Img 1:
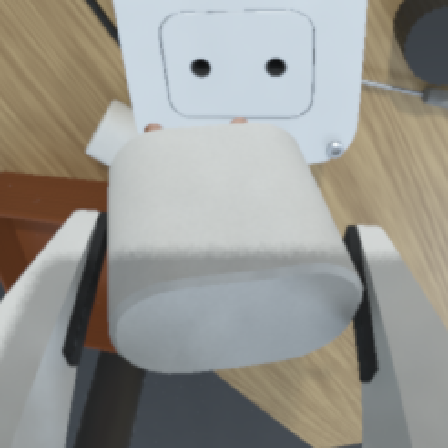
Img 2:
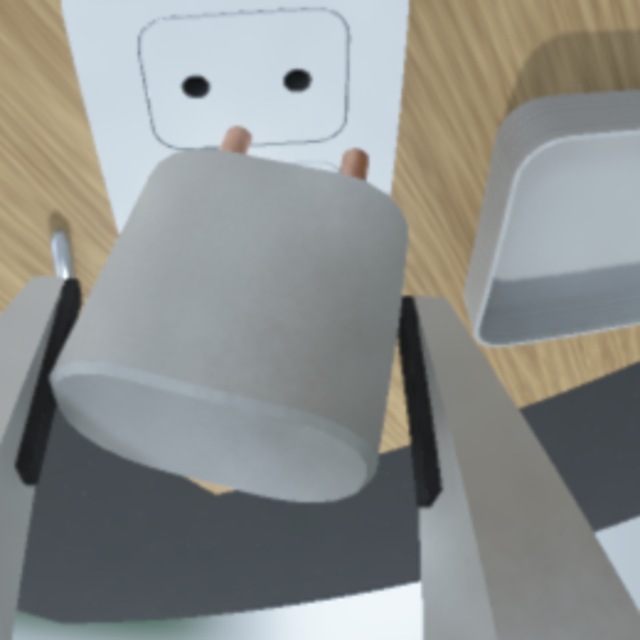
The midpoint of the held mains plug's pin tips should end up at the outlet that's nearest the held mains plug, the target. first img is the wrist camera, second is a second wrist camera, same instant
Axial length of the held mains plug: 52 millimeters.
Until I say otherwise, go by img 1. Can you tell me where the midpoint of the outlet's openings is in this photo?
[238, 67]

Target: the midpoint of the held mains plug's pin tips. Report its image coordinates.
[196, 127]

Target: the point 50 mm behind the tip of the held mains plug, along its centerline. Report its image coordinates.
[238, 317]

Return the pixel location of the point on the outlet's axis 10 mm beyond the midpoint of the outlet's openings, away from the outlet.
[234, 88]

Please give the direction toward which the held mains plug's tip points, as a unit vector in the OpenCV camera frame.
[-0.15, -0.56, 0.82]

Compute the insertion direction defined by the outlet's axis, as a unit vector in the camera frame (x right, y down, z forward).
[0.12, -0.57, 0.81]

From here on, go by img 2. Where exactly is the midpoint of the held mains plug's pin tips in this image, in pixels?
[297, 145]

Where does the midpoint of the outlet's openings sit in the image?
[246, 83]

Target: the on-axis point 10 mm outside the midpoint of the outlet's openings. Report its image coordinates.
[248, 116]

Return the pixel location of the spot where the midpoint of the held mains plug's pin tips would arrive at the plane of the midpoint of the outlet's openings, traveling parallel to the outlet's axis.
[287, 68]

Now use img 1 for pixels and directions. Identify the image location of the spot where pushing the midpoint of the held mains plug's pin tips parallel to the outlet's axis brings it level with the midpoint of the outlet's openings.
[208, 77]

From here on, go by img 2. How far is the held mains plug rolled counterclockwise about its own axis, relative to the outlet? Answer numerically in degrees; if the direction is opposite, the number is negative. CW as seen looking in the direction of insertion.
-6

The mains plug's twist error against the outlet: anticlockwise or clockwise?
The twist error is clockwise.

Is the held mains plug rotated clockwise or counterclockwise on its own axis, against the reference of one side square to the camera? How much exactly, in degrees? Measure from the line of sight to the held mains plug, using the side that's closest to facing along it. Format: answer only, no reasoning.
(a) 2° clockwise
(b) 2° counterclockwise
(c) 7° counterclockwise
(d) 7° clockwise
c

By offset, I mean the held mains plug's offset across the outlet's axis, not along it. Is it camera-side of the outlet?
Yes.

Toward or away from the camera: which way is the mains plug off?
Toward the camera

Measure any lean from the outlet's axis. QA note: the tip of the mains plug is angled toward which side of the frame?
Right

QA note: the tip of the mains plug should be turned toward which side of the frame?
Left
